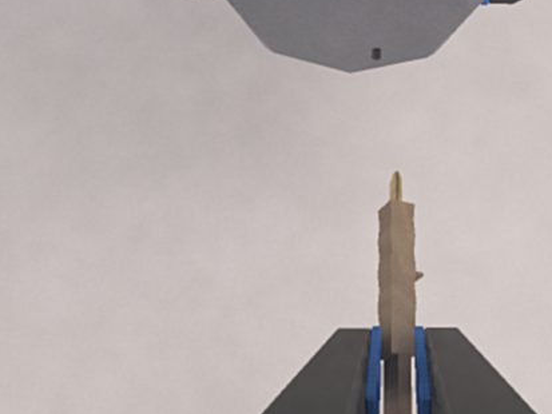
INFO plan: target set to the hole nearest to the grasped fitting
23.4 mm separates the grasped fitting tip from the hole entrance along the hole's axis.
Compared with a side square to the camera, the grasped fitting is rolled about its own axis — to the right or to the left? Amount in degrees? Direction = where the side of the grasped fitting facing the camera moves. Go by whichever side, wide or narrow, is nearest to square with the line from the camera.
Hard to tell from this view: somewhere between 13.0° right and 42.0° right. I'd look again from closer, or from another side.
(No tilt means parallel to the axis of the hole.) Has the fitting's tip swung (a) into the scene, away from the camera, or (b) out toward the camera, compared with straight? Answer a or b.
a
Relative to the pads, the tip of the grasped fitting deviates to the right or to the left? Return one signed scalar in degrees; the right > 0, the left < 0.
0.0
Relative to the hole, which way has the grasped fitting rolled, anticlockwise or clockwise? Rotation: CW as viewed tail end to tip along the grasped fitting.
clockwise
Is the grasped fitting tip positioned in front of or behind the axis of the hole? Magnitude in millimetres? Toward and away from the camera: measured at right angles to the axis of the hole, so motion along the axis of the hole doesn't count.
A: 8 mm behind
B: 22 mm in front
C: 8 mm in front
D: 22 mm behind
A
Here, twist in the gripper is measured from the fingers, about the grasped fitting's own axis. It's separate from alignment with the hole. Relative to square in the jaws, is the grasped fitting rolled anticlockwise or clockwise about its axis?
clockwise
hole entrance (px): x=376, y=54
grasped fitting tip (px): x=395, y=172
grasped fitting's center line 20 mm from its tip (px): x=396, y=263
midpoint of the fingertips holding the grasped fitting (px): x=397, y=354
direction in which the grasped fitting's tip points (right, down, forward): [0.00, -0.92, 0.39]
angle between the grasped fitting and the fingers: 54.8°
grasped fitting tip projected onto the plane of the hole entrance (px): x=395, y=75
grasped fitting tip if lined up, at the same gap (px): x=376, y=155
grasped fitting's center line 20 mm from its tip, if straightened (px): x=396, y=264
